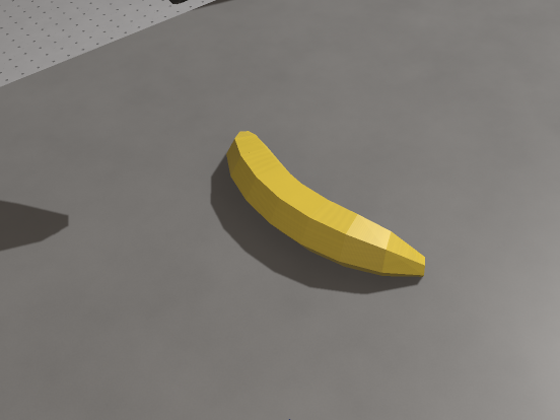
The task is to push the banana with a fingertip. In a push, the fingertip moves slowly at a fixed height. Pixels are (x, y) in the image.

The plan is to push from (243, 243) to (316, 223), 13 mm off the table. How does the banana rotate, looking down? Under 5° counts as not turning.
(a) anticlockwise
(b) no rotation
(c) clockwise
a
